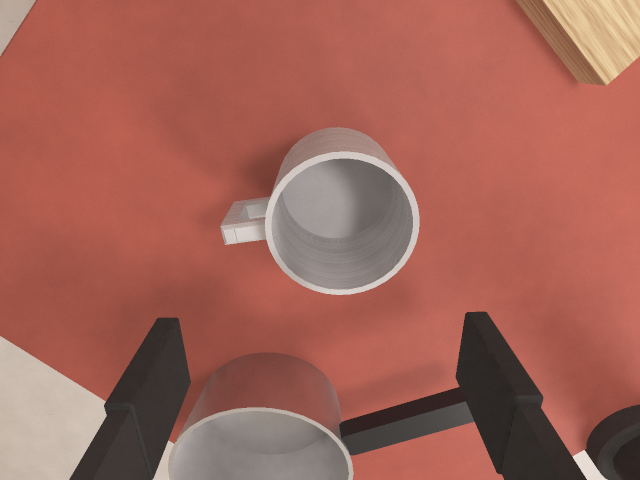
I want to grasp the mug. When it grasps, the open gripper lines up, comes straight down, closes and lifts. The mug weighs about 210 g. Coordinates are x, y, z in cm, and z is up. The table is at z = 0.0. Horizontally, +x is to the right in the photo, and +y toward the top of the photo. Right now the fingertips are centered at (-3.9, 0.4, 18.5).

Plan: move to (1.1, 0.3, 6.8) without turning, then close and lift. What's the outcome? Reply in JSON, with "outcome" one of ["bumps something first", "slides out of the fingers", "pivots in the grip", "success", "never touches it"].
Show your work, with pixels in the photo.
Open fingertips: (338, 214) and (482, 211)
Their height above the table: 6.8 cm
Way in: clear.
The fingers overlap it by 1.0 cm from their tips.
Width at the pads: 0.6 cm
Once gripped, the pads press on it about 5° from head-on.
Weight: about 210 g
Center of mass: (329, 202), 4.5 cm horizontally from the middle of where it's gripped
The pads can hold that.
Answer: {"outcome": "success"}

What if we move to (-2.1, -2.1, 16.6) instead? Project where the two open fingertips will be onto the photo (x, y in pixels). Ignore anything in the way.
(262, 372) and (484, 368)

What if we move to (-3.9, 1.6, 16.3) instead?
(201, 279) and (442, 274)
